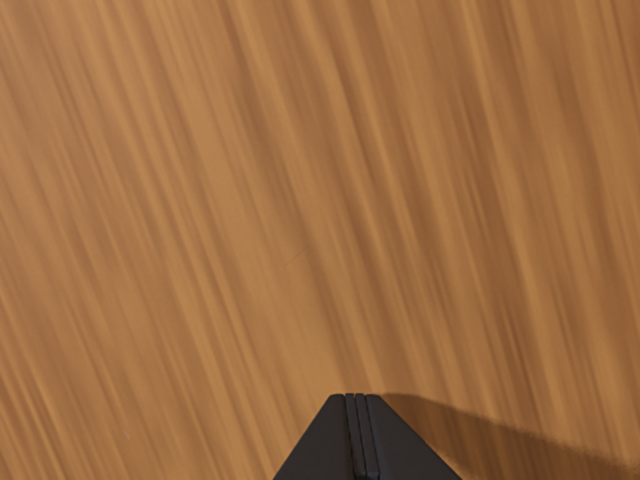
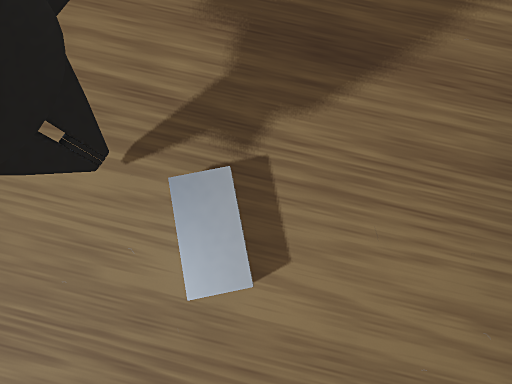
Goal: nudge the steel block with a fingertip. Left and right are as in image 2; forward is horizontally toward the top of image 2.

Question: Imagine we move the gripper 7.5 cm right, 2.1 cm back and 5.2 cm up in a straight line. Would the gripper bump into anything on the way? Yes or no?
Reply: No
